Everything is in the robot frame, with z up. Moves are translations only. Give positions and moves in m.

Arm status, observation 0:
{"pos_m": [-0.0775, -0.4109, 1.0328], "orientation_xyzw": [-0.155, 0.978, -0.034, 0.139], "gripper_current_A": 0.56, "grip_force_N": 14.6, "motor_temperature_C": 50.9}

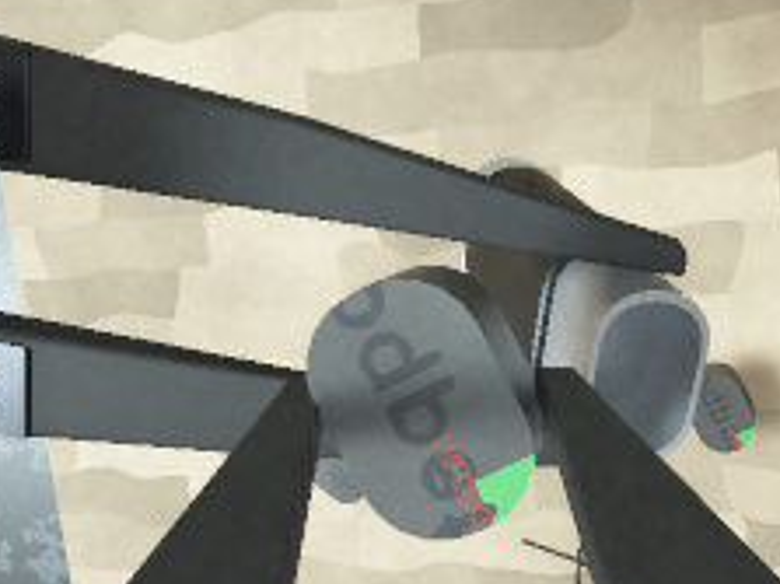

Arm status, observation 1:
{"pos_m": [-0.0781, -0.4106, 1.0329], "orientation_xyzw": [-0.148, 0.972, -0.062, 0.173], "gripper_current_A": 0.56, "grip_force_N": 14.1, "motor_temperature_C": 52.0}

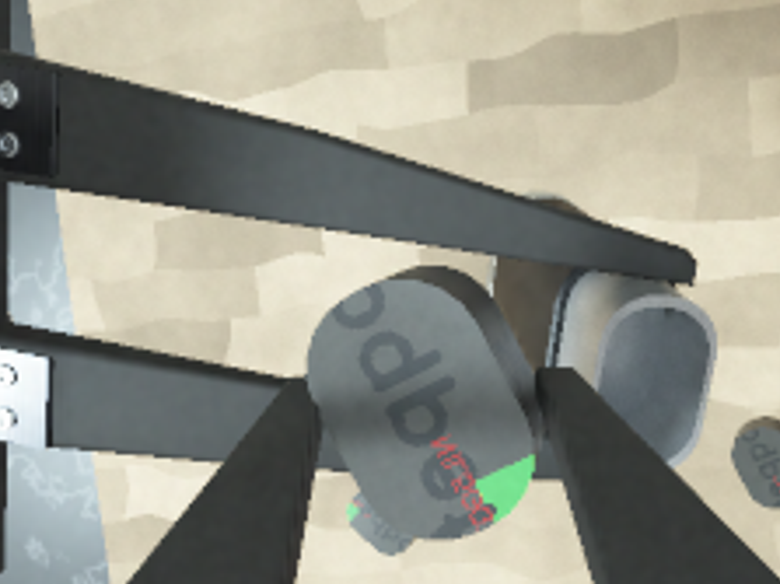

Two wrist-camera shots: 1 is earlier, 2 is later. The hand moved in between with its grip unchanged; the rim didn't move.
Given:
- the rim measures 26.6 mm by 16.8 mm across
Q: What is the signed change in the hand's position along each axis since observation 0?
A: [-0.0006, 0.0003, 0.0001]
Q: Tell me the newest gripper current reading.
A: 0.56 A
